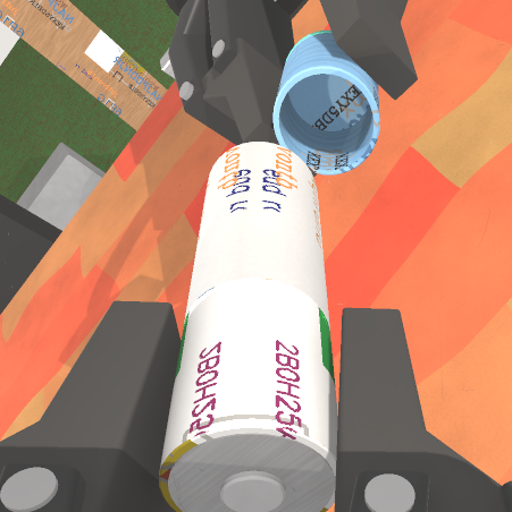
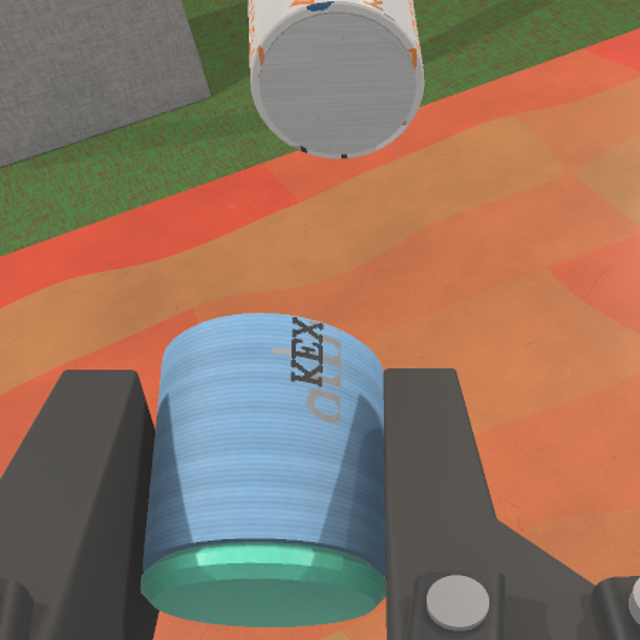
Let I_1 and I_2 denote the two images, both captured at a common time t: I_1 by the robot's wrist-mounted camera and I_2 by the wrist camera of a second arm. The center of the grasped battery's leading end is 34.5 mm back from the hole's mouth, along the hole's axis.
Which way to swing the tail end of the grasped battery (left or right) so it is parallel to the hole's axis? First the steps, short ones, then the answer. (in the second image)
Leading end at (338, 90)
10 mm back along its center line: (333, 34)
If it were straight, that would be at (339, 30)
The difference has a component of 5.4 px left
At about 8.02 px/mm, that's 5.4 / 8.02 = 0.7 mm
Its tail end leans asin(0.7 / 10) = 4° that way, so its leading end points right
So: Right
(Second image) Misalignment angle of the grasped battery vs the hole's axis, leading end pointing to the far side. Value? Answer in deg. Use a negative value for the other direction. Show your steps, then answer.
Leading end at (338, 90)
10 mm back along its center line: (333, 34)
If it were straight, that would be at (339, 30)
The difference has a component of 5.1 px to the far side
At about 7.3 px/mm, that's 5.1 / 7.3 = 0.7 mm
Its tail end leans asin(0.7 / 10) = 4° that way, so its leading end points to the near side
So: -4
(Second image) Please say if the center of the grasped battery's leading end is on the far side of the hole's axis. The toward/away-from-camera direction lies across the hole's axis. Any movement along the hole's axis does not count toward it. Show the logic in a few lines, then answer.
The second image: leading end at (338, 90), hole at (275, 373)
The first image: leading end at (263, 194), hole at (326, 124)
Let g be the gap along the axis, d the offset away from the second image's camera, and s the offset to the right in the second image
s ≈ 6.6 mm
In the second image it looks 34.3 mm out along the axis: 0.87 g - 0.49 d + 0.02 s = 34.3
In the first image it looks -10.8 mm across the axis (right is positive): 0.85 d - 0.53 s = -10.8
Solving: g = 34.4 mm, d = -8.6 mm
So: No
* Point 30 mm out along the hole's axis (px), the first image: (320, 186)
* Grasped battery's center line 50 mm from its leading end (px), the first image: (257, 370)
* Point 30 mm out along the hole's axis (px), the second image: (283, 167)
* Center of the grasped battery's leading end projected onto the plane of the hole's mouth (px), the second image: (336, 336)
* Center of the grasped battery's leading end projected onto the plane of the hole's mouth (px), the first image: (280, 121)
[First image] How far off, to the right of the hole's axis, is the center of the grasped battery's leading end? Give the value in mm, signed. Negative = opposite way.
-10.6
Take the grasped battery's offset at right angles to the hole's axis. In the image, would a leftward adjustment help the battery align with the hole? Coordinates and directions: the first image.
No
